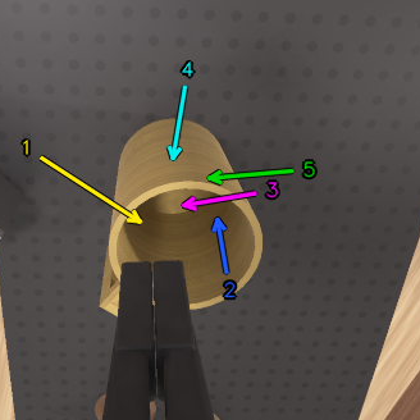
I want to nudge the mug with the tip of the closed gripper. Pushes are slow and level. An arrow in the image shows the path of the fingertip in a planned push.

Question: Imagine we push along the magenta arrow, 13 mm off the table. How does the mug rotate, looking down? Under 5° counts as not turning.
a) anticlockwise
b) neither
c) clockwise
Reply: c

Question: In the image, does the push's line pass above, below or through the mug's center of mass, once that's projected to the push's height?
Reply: Below it

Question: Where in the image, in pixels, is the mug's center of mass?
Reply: (170, 204)

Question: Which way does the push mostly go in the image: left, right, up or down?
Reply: left

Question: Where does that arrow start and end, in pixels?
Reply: From (254, 193) to (184, 205)
